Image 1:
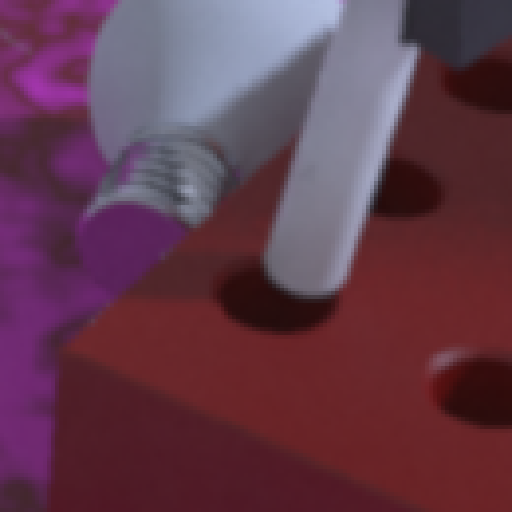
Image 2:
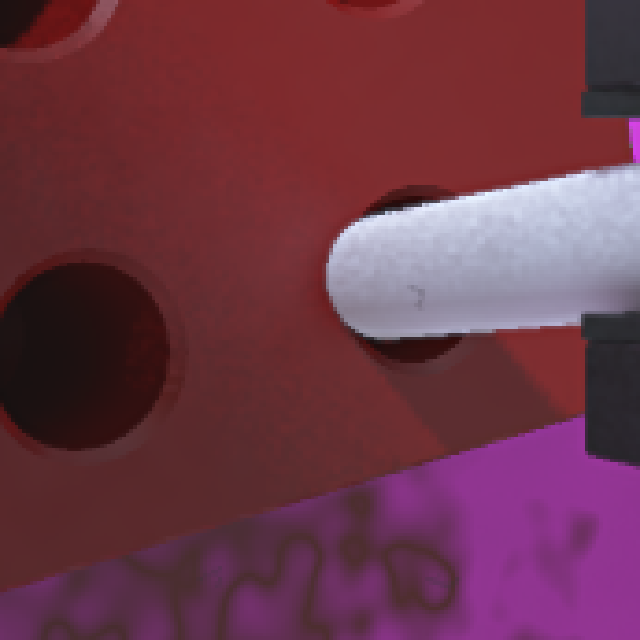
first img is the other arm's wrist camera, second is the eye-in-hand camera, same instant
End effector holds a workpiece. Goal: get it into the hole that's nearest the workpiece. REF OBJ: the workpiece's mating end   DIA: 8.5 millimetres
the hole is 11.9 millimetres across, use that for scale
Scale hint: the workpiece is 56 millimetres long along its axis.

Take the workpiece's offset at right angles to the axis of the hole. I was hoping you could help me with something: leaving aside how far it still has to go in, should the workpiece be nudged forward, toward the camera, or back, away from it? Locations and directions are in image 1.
forward
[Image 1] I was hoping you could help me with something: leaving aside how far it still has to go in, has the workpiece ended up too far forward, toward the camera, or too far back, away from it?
back
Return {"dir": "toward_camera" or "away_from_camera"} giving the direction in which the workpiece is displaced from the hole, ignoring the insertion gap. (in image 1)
{"dir": "away_from_camera"}
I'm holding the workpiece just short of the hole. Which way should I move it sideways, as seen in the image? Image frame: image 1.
Left.
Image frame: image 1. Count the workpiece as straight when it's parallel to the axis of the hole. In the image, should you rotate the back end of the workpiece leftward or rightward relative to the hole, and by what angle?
Leftward, 8°
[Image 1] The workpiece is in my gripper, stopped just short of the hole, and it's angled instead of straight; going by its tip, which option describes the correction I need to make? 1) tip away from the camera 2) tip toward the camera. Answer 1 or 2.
1
